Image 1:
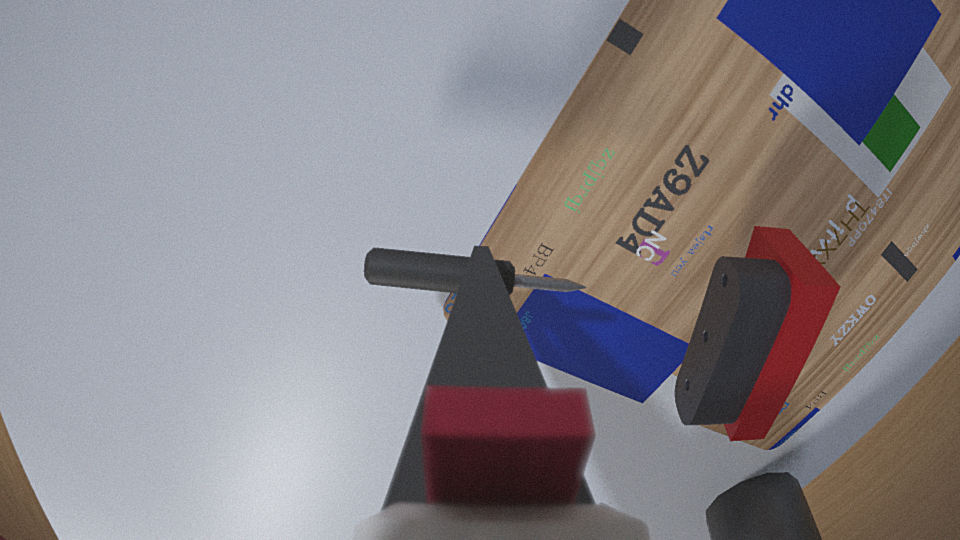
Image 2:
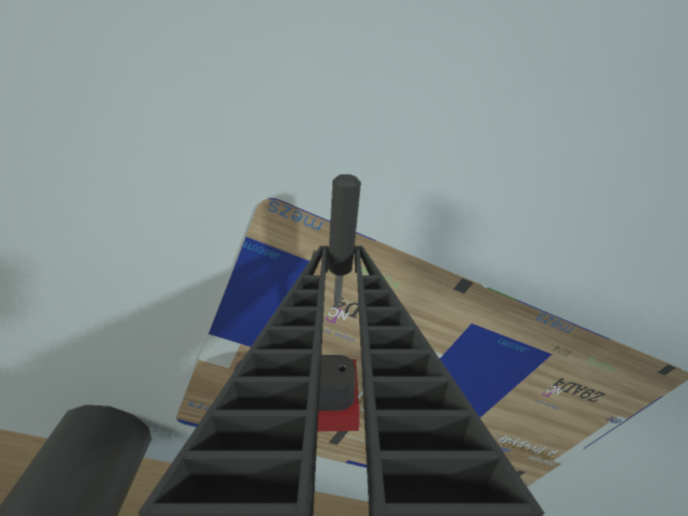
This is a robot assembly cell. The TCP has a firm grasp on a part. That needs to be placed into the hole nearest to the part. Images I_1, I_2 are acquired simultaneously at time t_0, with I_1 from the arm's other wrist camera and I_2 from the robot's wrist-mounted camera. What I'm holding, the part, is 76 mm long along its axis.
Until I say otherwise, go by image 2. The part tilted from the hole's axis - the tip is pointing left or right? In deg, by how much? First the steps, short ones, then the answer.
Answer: Tip at [336, 308]
50 mm back along its center line: [343, 228]
If it were straight, that would be at [336, 228]
The difference has a component of 7.1 px right
At about 2.09 px/mm, that's 7.1 / 2.09 = 3.4 mm
Its back end leans asin(3.4 / 50) = 4° that way, so its tip points left
So: Left, 4°

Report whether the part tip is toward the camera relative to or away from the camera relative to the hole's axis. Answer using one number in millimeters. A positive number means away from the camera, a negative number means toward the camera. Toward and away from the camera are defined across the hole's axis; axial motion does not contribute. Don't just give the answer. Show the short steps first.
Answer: Image 2: tip at [336, 308], hole at [342, 368]
Image 1: tip at [586, 287], hole at [724, 280]
Let g be the gap along the axis, d the offset away from image 2's camera, and s the offset to the right in image 2
s ≈ -3.1 mm
In image 2 it looks 31.4 mm out along the axis: 0.64 g + 0.77 d + 0.01 s = 31.4
In image 1 it looks 47.3 mm out along the axis: 0.89 g + 0.38 d - 0.24 s = 47.3
Solving: g = 54.1 mm, d = -4.1 mm
So: -4.1

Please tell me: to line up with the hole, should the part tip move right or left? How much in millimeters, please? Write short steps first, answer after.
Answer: Tip at [336, 308], hole at [342, 368]
Gap along the axis ≈ 53.7 mm
Pushed straight in, it lands at [337, 373]
Its miss has a component of 4.9 px left
Scale that way ≈ 1.56 px/mm
Offset = 4.9 / 1.56 = 3.1 mm
So: Right, 3.1 mm
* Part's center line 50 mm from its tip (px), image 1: [441, 272]
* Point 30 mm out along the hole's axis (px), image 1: [650, 276]
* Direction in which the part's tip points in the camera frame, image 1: [0.99, 0.10, 0.03]
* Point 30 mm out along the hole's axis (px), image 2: [342, 334]
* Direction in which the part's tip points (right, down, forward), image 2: [-0.07, 0.85, 0.53]
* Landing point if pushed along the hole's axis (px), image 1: [725, 293]

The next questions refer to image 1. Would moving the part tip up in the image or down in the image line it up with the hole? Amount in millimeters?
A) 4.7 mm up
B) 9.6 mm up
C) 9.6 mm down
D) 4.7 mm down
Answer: A

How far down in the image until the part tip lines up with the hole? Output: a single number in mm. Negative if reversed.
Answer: -4.7
